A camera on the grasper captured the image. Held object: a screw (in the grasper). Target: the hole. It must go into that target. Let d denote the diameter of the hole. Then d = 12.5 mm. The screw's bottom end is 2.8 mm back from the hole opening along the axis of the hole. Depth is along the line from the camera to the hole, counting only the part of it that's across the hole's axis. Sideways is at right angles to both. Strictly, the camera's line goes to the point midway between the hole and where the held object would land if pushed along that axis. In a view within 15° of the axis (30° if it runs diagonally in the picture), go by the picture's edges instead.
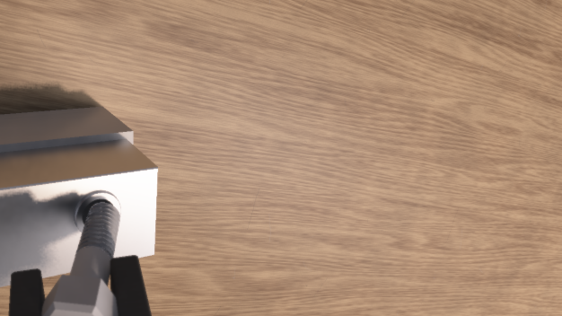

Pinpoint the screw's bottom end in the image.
[104, 215]
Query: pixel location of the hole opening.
[98, 214]
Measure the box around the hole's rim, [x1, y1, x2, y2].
[82, 198, 114, 230]
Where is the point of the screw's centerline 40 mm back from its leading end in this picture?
[80, 314]
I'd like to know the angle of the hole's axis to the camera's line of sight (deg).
34°
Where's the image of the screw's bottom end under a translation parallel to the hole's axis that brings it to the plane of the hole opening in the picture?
[102, 211]
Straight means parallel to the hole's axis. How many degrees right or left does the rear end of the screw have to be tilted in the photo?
29° right.
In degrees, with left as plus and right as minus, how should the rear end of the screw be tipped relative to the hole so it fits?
-29°
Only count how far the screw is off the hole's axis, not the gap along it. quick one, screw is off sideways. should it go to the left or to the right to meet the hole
to the left
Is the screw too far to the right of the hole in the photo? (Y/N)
Y
